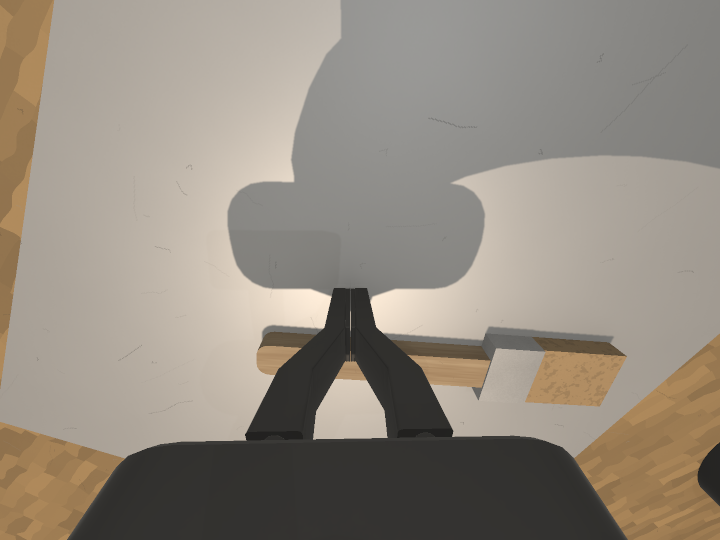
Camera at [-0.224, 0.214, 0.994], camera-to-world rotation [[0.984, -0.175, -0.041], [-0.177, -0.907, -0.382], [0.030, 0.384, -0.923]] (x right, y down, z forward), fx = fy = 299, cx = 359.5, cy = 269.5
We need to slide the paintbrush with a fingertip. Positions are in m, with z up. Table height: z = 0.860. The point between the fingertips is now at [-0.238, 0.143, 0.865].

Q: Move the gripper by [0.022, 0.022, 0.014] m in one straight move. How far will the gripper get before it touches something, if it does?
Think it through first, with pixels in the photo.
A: Path of the gripper's tip: [350, 303] to [391, 264]
Height above the table: 0.005 m to 0.019 m
Nothing is in the way.
Answer: All the way

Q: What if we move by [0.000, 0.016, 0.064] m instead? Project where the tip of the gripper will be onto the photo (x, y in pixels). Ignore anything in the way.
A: [339, 368]

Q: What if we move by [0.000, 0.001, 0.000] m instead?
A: [349, 301]
